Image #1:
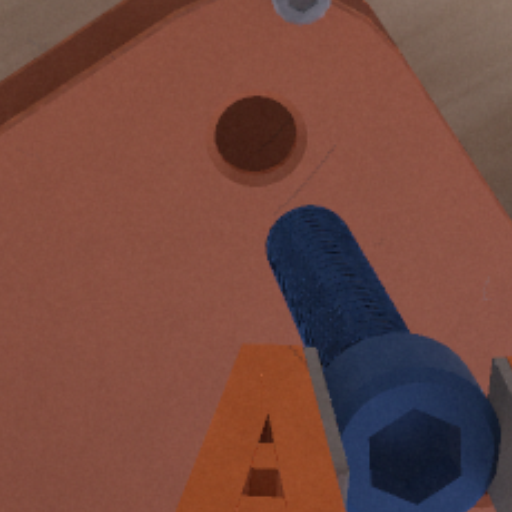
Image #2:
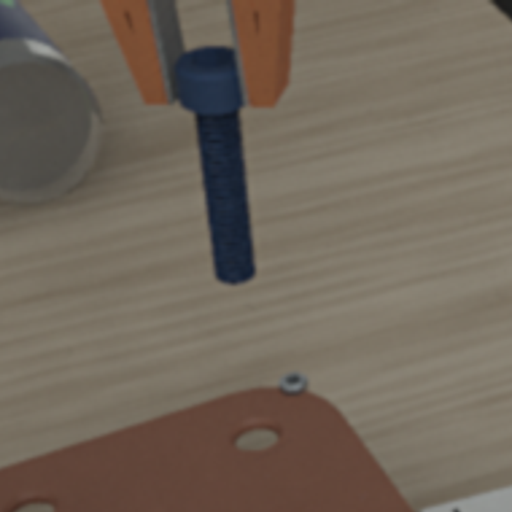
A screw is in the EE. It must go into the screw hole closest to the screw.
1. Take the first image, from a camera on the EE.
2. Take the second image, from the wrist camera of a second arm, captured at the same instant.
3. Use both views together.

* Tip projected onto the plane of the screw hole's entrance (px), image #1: [273, 130]
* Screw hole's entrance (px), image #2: [255, 433]

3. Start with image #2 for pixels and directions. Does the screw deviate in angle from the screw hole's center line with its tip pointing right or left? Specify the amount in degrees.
4° left

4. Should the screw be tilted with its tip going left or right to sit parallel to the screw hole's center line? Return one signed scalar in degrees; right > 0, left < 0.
4
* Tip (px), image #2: [235, 274]
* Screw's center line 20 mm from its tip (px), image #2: [223, 173]
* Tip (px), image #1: [308, 244]
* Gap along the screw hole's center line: 36.0 mm
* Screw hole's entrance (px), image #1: [256, 138]
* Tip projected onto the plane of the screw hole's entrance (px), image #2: [265, 431]
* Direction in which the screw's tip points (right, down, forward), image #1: [-0.09, -0.24, 0.97]
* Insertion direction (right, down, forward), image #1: [-0.02, -0.24, 0.97]

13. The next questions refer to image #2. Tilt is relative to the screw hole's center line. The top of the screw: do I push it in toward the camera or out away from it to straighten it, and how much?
Out away from the camera, 2 degrees
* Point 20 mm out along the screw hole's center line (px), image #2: [238, 350]
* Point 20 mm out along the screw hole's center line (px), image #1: [272, 197]

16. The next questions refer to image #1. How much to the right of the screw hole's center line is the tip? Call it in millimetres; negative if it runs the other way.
2.0

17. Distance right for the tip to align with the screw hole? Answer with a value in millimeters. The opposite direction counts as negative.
-2.0
